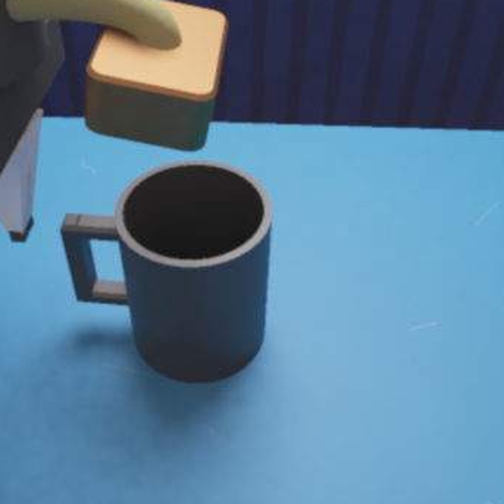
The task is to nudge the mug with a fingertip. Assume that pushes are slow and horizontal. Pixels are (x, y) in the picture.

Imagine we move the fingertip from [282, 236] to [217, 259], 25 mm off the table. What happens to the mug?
It slides, and turns counterclockwise by about 20° (seen from above).

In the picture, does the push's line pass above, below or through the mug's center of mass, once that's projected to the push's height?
Above it

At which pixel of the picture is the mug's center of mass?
[184, 279]

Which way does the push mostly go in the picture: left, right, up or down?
left
